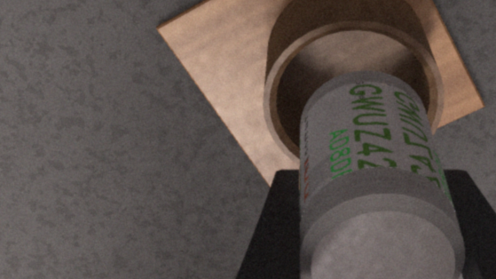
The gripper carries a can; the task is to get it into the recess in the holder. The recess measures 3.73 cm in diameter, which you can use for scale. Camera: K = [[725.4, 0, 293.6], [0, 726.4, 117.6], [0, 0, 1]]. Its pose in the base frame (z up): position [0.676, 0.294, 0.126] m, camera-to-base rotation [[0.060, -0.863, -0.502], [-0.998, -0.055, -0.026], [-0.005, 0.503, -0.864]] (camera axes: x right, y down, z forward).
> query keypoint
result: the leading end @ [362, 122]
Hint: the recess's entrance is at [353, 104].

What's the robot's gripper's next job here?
It's lined up and straight, so slide it straight in.
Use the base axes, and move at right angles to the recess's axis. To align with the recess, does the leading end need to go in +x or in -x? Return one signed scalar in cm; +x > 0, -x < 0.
-0.10
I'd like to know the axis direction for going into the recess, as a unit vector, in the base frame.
[0.00, 0.00, -1.00]
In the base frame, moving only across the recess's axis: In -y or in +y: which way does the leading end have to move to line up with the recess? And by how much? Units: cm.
+y, 0.14 cm
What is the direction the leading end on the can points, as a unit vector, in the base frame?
[0.00, -0.01, -1.00]
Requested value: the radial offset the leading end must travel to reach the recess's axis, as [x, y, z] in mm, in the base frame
[-1.0, 1.4, 0.0]
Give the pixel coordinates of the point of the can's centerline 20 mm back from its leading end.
[369, 172]
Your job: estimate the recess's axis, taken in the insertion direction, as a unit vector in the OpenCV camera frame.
[0.01, -0.50, 0.86]
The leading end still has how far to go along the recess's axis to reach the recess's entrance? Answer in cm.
0.99 cm
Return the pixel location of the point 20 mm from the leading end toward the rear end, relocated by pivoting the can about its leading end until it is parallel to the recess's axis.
[370, 172]
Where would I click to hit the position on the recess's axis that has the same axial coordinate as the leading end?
[356, 126]
